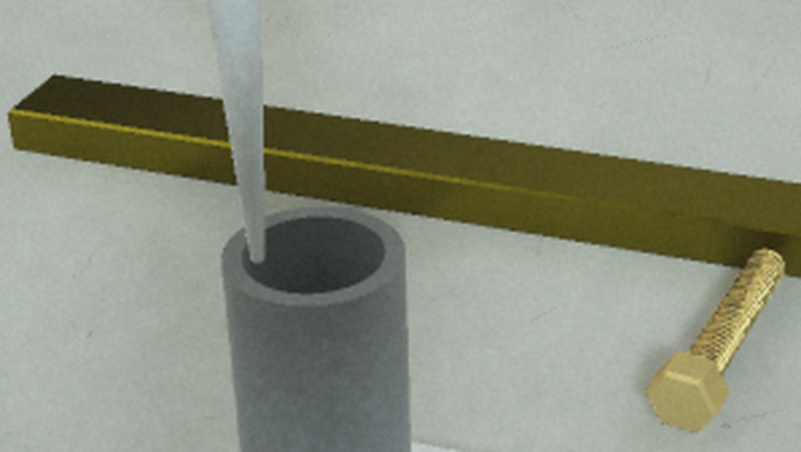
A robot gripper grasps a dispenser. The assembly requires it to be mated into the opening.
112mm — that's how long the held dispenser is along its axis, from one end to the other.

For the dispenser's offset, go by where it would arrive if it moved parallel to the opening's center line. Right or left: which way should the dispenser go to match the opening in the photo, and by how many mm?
Right, 5.5 mm

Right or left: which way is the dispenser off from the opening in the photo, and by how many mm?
Left, 5.5 mm

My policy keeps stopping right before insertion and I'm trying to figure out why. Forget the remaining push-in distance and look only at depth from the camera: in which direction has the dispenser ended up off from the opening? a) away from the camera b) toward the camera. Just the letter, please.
b
